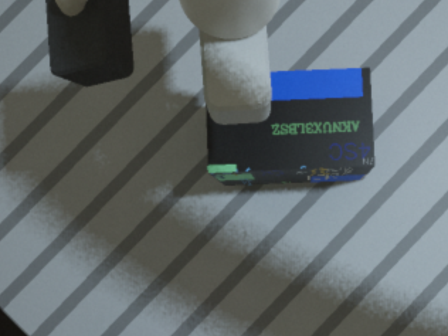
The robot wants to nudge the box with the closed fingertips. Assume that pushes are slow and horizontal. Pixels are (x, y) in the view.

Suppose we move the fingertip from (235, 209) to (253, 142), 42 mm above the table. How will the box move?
It slides, and turns clockwise by about 20° (seen from above).
